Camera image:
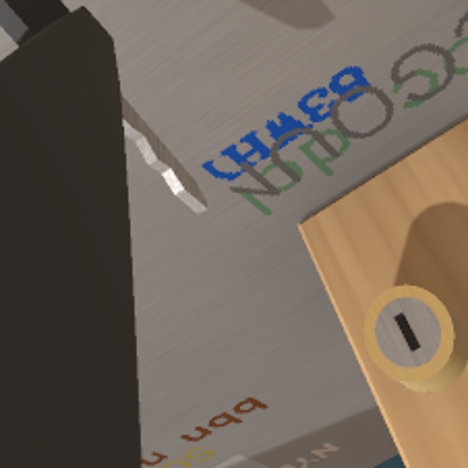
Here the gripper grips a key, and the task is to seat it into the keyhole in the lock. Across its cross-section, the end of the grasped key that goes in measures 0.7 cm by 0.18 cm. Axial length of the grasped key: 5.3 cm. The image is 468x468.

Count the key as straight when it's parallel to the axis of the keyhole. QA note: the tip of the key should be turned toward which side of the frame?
Left

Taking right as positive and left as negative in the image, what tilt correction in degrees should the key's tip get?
-3°

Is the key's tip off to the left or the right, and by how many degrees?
The right, 3°

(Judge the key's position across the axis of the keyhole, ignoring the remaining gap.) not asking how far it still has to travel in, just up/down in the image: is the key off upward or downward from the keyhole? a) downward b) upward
b

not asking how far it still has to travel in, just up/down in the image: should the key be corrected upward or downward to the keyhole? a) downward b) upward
a

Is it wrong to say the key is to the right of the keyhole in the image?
Yes

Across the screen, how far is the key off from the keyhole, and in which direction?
10.3 mm to the left

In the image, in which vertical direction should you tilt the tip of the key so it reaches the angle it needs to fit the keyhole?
Up

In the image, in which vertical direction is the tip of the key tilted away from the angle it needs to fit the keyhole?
Down

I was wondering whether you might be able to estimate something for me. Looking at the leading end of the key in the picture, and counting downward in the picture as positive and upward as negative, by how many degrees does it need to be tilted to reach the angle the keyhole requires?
-21°
